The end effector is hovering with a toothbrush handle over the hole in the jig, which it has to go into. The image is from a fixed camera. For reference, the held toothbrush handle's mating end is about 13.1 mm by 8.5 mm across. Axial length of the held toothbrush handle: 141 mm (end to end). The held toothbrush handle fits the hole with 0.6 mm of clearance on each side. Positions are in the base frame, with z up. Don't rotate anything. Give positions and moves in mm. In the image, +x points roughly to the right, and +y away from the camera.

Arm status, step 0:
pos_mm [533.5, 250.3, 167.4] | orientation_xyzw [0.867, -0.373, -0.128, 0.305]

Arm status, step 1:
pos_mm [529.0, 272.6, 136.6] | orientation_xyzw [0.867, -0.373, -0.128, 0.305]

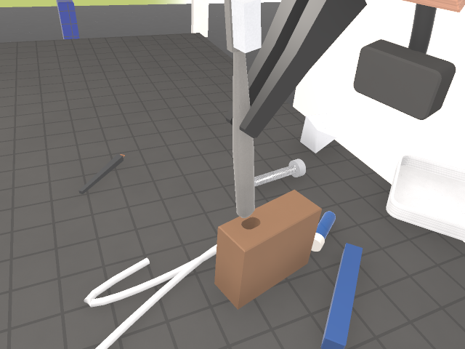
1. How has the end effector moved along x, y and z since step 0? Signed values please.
[-4.5, 22.3, -30.8]
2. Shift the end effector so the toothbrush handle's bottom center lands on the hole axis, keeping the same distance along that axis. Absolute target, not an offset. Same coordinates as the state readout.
[533.2, 273.6, 136.6]
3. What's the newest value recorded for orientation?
[0.867, -0.373, -0.128, 0.305]
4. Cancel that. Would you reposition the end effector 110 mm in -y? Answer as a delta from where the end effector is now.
[0.0, -110.0, 0.0]
